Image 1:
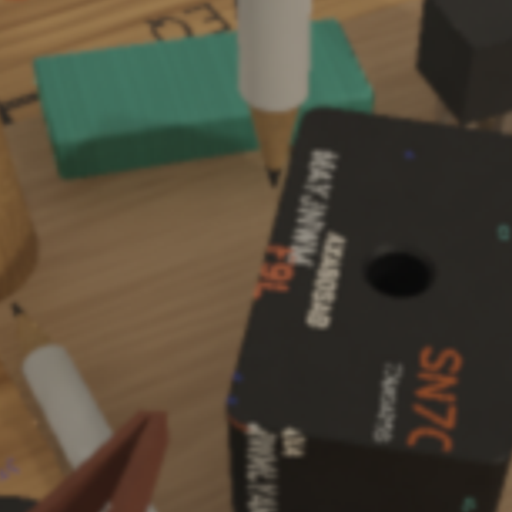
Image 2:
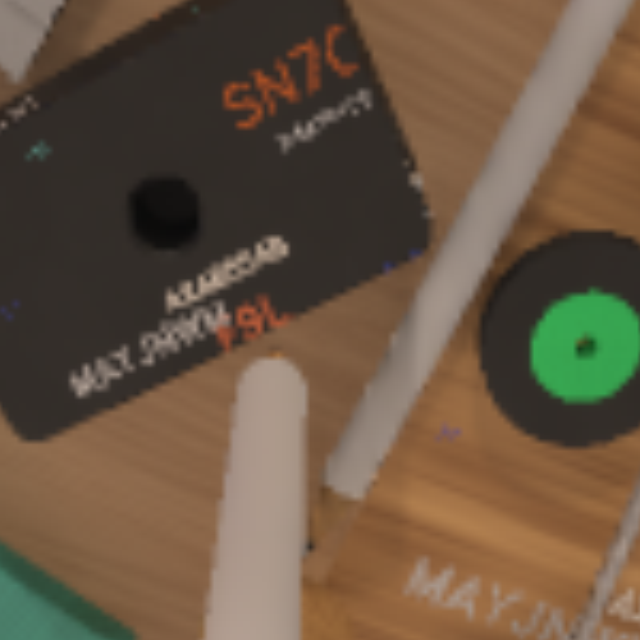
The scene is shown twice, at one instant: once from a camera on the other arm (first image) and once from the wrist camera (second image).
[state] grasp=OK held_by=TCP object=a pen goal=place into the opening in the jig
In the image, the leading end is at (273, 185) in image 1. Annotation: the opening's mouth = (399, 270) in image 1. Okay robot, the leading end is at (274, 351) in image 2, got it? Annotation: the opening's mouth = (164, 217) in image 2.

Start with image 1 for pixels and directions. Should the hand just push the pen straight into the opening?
No. Move the pen 22.7 mm right and 8.3 mm away from the camera. Then slide it straight in.
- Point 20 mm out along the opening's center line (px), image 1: (408, 189)
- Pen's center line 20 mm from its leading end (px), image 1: (274, 84)
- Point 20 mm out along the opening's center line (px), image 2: (154, 247)
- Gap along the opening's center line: 26.2 mm
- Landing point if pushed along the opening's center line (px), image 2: (277, 304)
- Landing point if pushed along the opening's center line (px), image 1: (274, 295)
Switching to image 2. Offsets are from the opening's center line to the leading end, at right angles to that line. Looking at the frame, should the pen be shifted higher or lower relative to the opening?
Higher
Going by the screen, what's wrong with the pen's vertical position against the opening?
It's low
